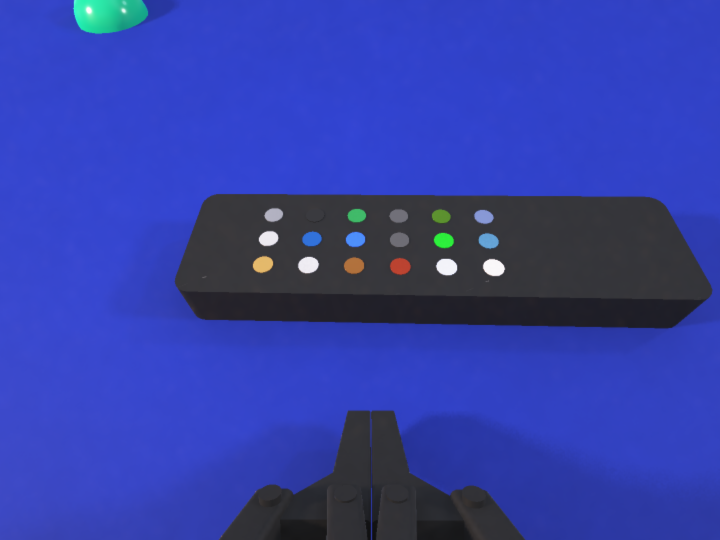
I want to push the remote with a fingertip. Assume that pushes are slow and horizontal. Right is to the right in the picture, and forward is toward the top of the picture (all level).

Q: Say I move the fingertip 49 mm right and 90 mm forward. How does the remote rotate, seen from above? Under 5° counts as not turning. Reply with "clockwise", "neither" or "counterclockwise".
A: counterclockwise
